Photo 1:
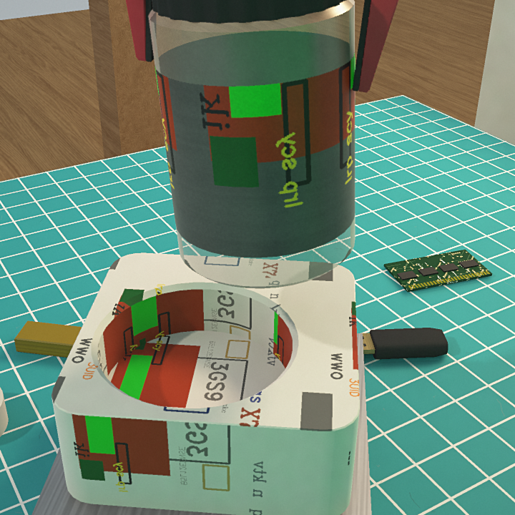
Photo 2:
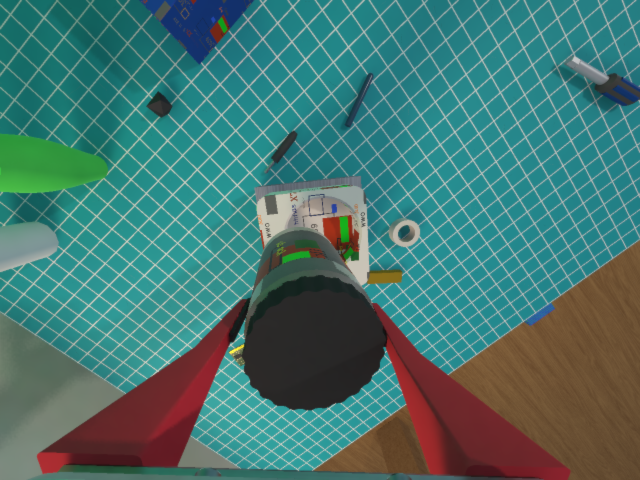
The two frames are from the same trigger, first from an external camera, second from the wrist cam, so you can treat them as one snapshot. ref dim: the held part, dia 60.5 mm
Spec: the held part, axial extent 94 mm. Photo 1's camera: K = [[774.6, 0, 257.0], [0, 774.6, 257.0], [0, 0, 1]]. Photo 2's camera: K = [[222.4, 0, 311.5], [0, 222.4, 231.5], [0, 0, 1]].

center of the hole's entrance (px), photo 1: (195, 338)
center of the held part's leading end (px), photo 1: (267, 245)
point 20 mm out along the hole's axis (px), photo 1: (193, 291)
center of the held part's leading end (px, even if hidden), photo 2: (298, 262)
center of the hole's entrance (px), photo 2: (323, 235)
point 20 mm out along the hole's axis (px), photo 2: (325, 241)
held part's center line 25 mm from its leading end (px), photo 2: (301, 276)
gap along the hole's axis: 33.7 mm
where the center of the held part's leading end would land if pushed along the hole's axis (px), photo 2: (298, 249)
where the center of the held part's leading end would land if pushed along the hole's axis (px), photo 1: (265, 324)
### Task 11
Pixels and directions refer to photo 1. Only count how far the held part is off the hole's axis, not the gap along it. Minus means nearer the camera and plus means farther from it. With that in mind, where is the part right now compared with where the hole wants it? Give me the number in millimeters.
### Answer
+7.9 mm
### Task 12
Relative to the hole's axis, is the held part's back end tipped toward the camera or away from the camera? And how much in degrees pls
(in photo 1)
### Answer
away, 2 degrees
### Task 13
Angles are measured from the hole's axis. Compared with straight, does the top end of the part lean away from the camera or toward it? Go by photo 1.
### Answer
away
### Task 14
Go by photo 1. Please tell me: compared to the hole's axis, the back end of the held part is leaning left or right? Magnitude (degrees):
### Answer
left, 4 degrees
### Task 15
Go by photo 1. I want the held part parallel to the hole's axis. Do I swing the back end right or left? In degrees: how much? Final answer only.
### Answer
right, 4 degrees
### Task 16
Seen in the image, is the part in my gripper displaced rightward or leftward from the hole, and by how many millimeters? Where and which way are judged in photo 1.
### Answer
Rightward, 25.4 mm
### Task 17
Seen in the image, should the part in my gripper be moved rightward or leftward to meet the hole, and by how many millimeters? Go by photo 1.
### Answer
Leftward, 25.4 mm
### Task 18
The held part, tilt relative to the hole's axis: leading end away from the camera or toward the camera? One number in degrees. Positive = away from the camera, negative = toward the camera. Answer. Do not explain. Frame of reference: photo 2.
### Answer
-1
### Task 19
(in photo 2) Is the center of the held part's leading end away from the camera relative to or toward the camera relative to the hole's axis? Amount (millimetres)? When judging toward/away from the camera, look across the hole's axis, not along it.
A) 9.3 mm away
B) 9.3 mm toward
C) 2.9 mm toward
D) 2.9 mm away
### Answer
A
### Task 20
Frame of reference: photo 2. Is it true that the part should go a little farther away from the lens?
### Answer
No
